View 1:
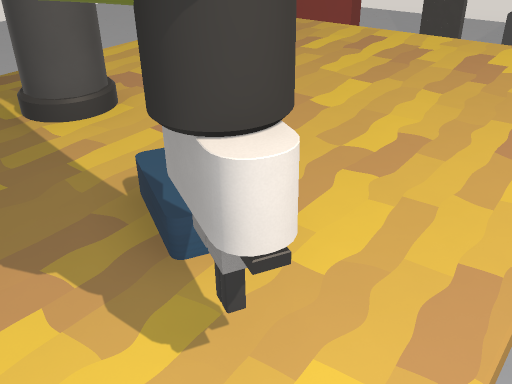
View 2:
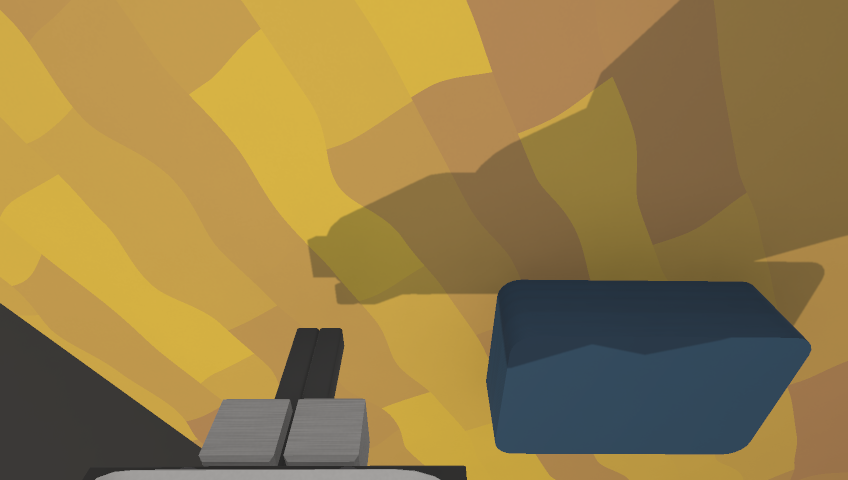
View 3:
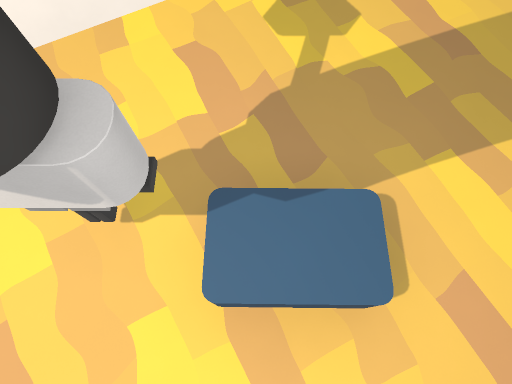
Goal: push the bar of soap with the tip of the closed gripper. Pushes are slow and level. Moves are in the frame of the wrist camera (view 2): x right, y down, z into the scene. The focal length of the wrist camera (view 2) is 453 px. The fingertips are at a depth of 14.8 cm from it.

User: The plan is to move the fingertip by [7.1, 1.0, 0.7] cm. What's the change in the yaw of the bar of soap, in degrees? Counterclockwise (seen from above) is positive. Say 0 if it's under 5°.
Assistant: 0

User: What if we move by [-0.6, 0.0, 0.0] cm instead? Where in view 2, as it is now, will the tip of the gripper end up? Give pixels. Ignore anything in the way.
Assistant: [303, 338]
